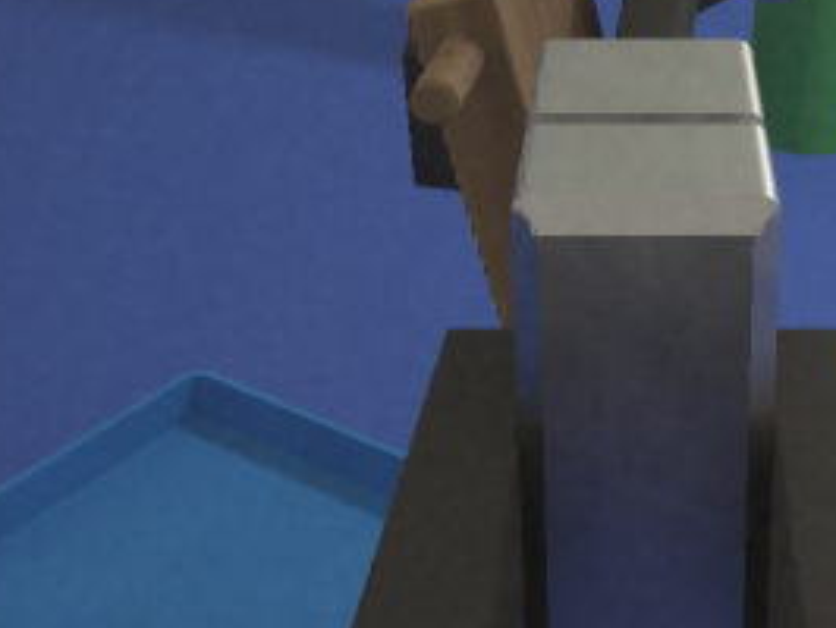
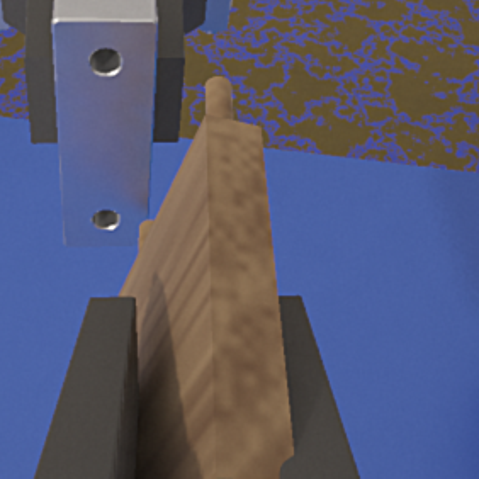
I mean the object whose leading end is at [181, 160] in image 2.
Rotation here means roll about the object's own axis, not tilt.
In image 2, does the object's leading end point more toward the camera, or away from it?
away
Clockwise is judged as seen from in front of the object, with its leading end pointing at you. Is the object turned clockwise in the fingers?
no
